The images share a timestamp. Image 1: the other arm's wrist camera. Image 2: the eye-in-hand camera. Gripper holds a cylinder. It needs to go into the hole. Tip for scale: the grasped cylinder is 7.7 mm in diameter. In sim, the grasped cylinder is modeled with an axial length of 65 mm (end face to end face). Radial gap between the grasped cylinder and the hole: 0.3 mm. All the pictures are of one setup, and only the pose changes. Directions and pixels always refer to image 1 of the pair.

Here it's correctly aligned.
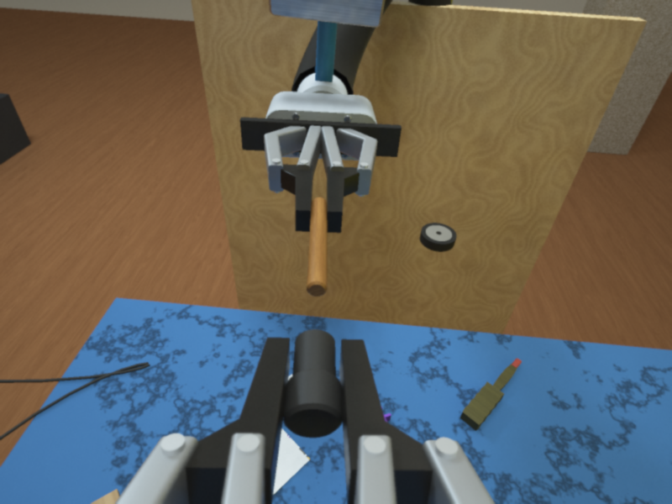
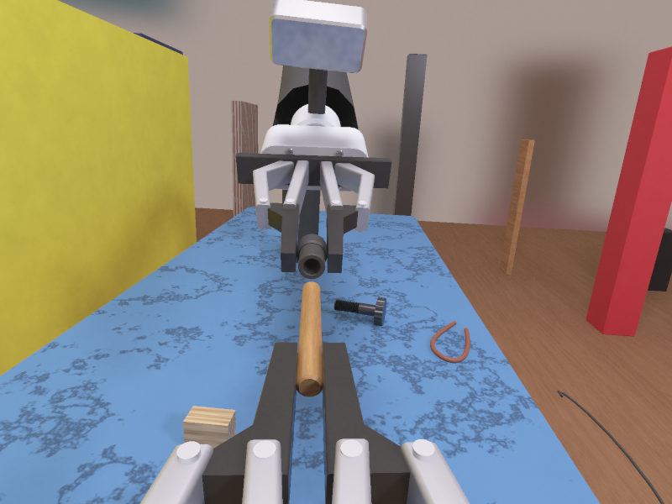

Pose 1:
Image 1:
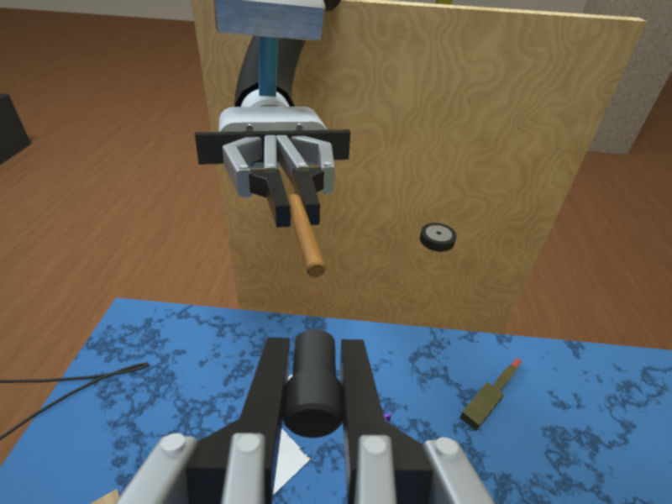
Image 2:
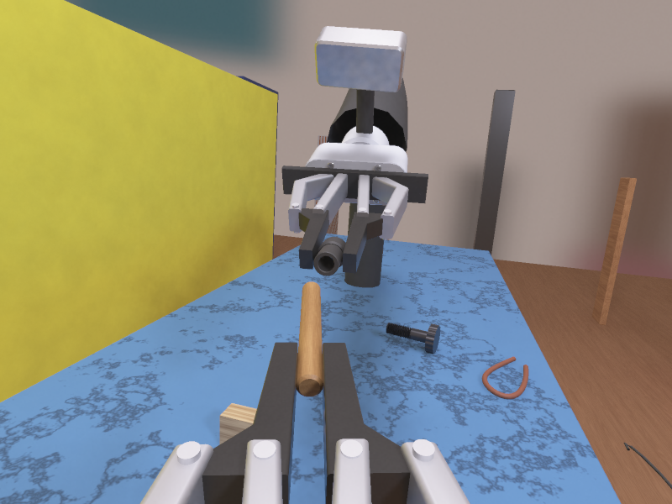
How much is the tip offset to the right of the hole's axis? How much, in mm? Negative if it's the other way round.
0
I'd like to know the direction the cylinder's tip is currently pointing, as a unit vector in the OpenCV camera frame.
[0.23, 0.53, -0.82]
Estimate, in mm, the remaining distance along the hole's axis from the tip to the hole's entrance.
37 mm

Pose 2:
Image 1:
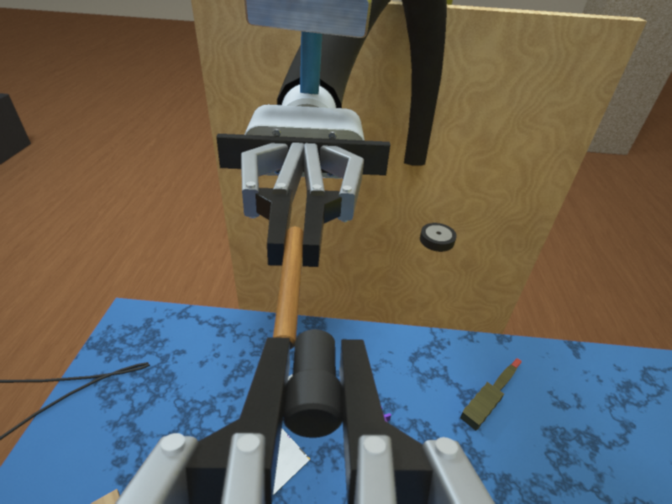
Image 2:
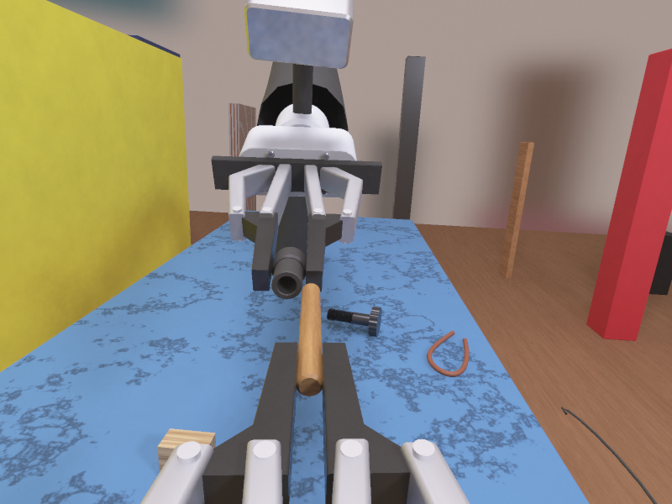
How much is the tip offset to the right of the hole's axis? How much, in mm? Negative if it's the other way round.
-10
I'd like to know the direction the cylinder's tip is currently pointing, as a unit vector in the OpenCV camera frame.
[0.02, 0.60, -0.80]
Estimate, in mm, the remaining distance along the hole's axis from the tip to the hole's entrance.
0 mm

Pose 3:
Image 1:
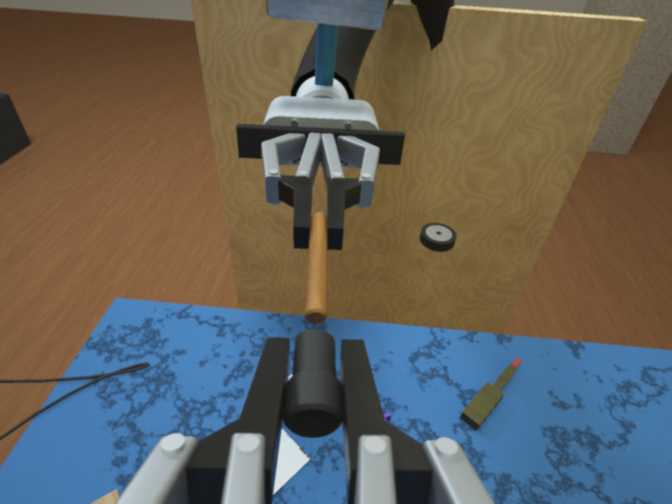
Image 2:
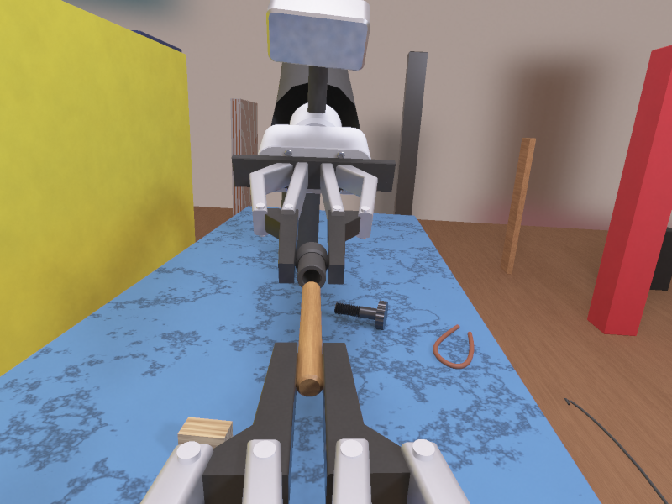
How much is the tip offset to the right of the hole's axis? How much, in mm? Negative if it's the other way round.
0
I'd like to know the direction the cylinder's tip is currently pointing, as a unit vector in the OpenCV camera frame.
[0.02, 0.60, -0.80]
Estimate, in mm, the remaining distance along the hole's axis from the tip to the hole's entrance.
11 mm
